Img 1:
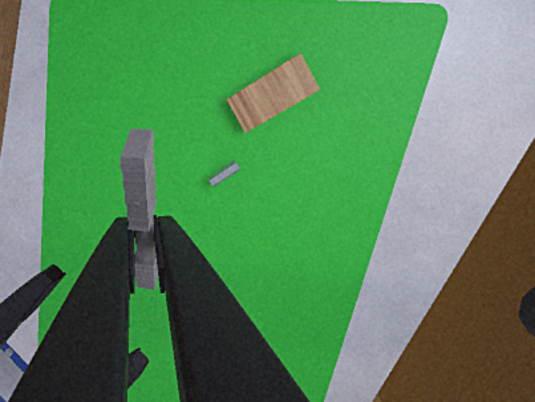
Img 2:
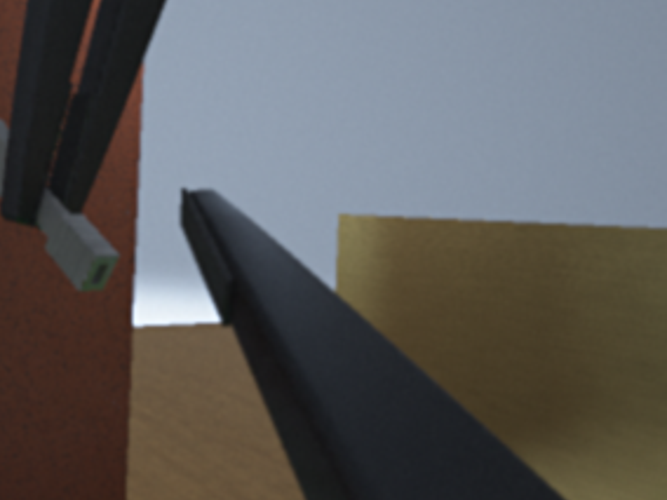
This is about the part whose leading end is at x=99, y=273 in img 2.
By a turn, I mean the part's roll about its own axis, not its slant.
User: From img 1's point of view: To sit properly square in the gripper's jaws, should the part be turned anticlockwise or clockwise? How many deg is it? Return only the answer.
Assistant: Anticlockwise, 12°
